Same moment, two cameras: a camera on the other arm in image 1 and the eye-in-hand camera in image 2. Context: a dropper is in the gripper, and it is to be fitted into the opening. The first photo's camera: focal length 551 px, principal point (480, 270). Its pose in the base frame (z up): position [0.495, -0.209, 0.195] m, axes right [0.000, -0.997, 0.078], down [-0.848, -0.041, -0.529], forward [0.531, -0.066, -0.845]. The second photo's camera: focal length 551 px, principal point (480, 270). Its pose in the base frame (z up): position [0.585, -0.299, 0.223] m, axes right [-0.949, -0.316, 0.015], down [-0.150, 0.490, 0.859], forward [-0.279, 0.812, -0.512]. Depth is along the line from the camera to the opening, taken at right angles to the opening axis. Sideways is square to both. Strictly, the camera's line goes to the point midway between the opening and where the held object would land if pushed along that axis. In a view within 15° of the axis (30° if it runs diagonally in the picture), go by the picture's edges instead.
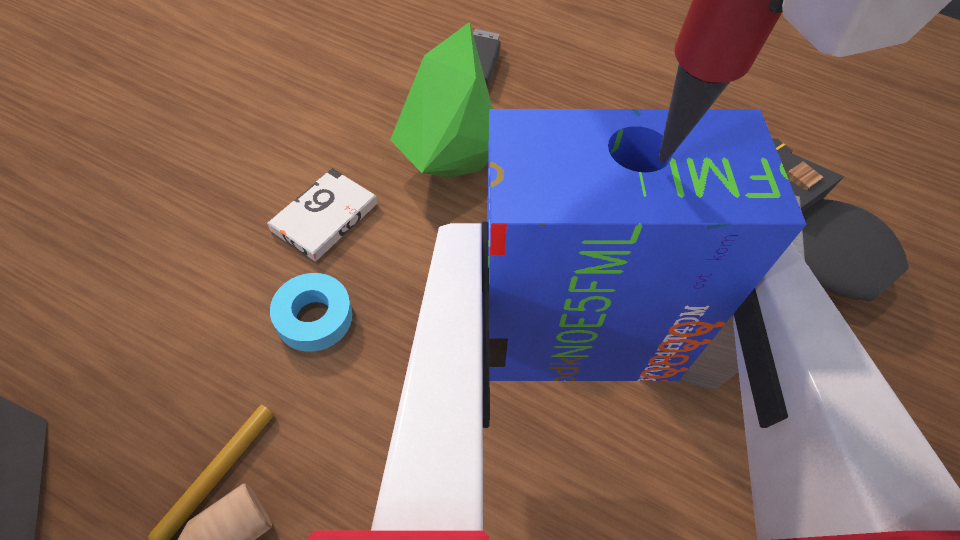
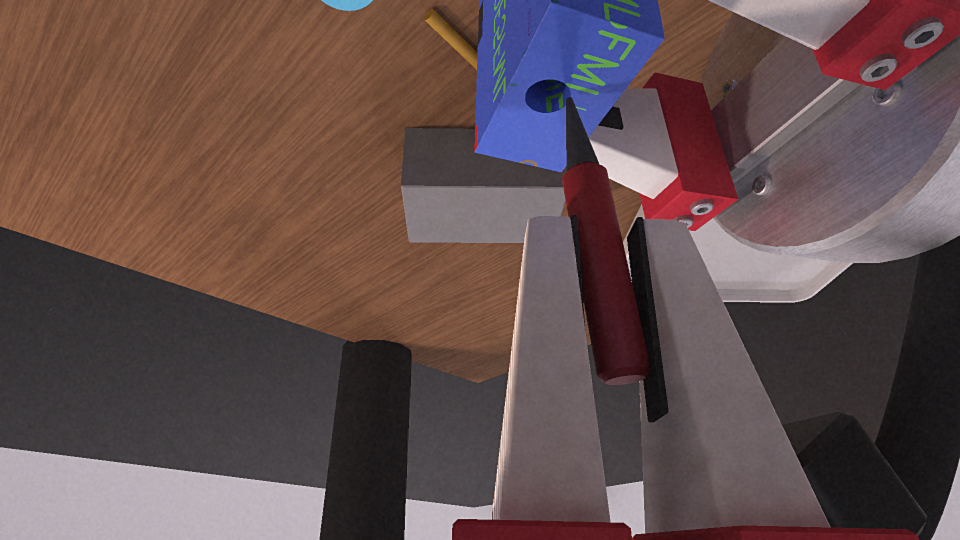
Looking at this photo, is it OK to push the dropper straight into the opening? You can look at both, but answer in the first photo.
No. Tilt the dropper's tail end 3° left and 6° away from the camera, pivoting on its leading end. Shift the dropper 3.2 mm left and 2.2 mm away from the camera. Then guide it straight in.
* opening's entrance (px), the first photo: (640, 148)
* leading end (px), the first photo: (663, 159)
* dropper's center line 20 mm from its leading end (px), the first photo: (724, 30)
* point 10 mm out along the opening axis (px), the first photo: (660, 88)
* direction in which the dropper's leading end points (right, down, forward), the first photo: [0.00, 0.44, 0.90]
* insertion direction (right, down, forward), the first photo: [0.00, 0.54, 0.84]
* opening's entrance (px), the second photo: (547, 96)
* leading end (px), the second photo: (569, 99)
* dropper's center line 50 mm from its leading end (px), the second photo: (621, 363)
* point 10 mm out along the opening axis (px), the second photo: (549, 138)
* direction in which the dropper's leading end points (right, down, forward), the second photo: [-0.09, -0.91, 0.42]
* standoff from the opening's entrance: 1.5 mm
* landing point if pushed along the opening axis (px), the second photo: (568, 93)
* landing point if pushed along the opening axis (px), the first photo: (659, 166)
